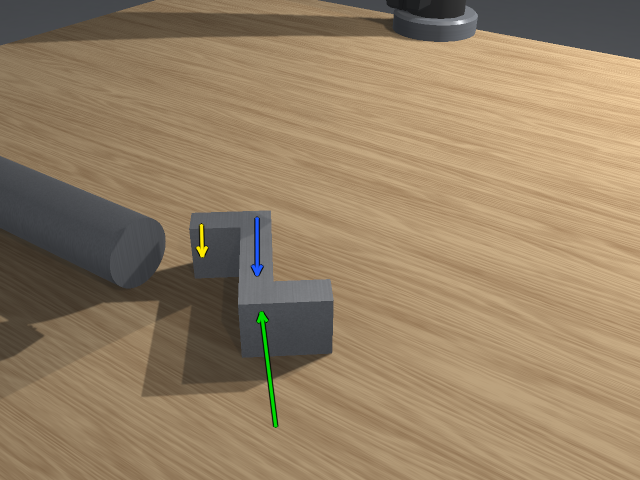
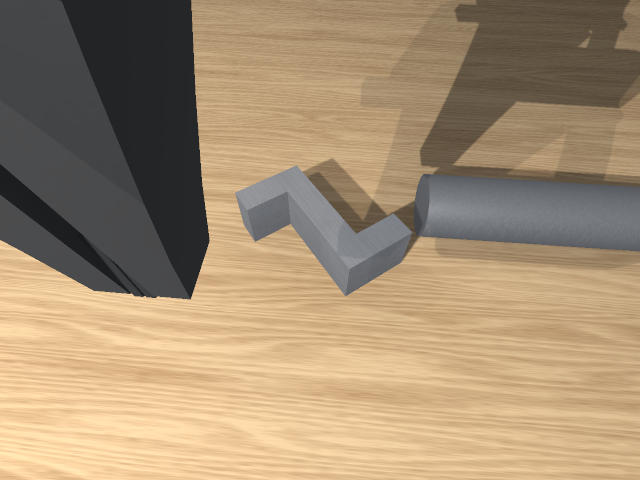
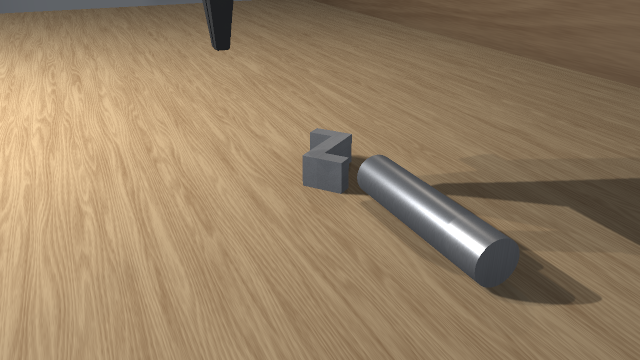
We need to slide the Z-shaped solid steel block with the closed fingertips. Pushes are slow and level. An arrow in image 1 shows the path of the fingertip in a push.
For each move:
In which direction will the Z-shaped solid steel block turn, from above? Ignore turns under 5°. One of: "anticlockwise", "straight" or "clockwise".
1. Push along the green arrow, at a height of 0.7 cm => straight
